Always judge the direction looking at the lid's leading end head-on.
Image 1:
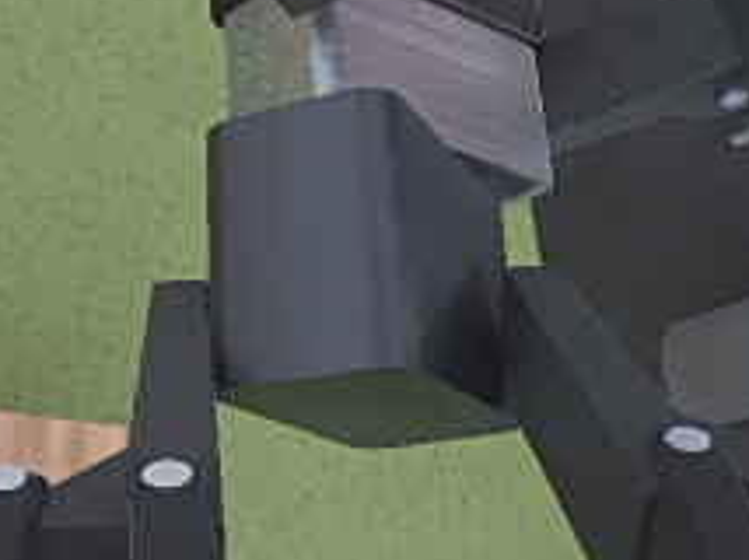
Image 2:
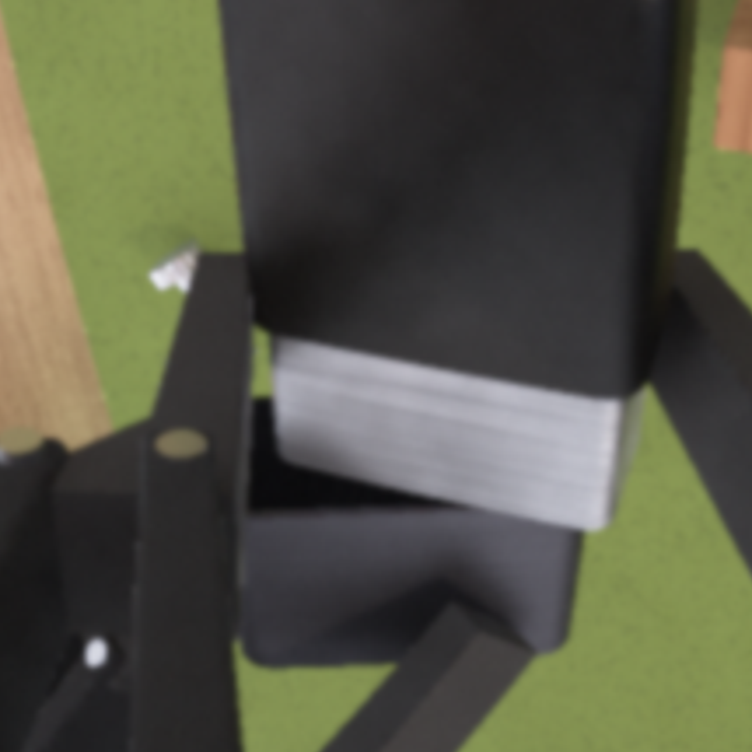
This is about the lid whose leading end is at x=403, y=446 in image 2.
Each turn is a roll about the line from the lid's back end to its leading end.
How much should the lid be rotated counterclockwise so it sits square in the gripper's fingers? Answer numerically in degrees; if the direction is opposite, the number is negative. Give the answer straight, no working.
30
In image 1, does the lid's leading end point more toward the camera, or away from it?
away
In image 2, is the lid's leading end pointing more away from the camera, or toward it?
toward
